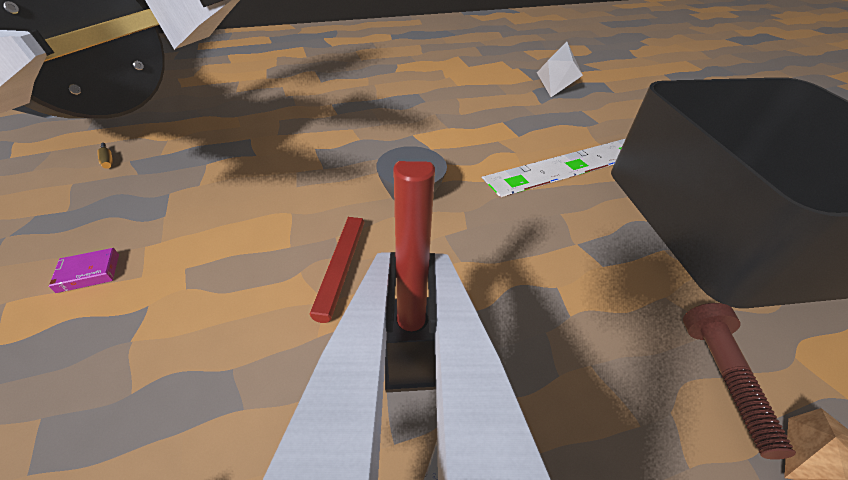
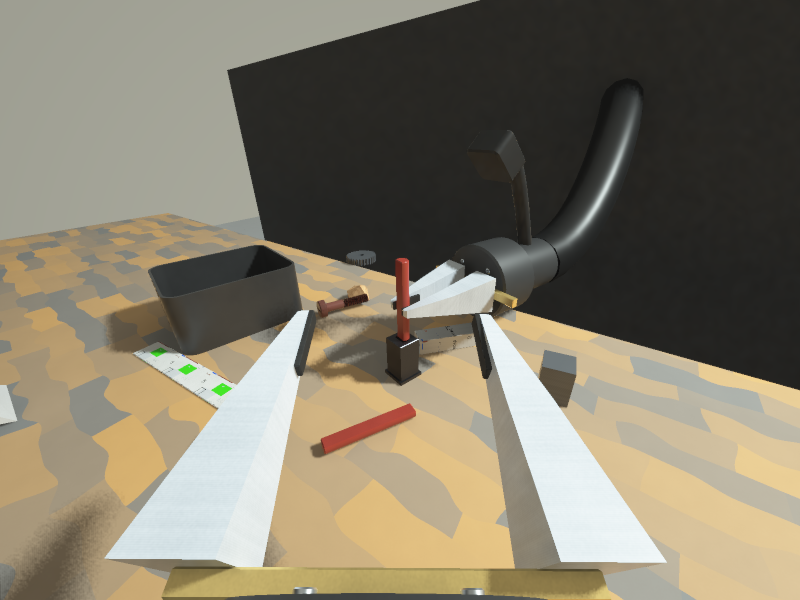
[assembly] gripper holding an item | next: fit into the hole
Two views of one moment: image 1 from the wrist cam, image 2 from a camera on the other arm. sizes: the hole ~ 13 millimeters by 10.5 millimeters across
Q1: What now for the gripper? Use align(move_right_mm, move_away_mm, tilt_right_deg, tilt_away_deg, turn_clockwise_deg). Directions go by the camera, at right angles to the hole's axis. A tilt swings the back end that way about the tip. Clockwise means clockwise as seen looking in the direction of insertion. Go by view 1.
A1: align(0.4, 1.0, 0, 0, -4)
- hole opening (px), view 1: (412, 318)
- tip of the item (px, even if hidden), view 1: (411, 319)
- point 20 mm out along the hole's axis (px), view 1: (413, 288)
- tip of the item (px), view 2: (403, 337)
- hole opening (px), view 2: (402, 338)
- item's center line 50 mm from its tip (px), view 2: (402, 289)
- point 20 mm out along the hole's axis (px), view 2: (401, 319)
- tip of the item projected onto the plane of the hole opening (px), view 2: (403, 338)
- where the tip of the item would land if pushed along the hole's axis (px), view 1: (411, 320)
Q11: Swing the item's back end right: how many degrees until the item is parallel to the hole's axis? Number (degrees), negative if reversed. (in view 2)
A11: 0
